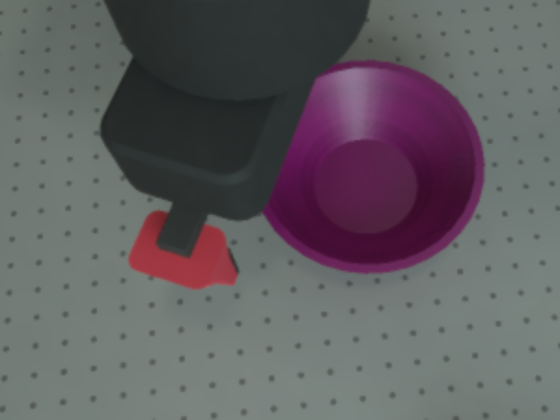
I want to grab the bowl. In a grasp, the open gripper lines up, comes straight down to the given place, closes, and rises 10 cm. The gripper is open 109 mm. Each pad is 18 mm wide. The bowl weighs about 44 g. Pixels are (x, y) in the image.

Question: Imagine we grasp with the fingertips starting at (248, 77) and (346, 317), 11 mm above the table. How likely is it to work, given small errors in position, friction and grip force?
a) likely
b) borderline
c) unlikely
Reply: b
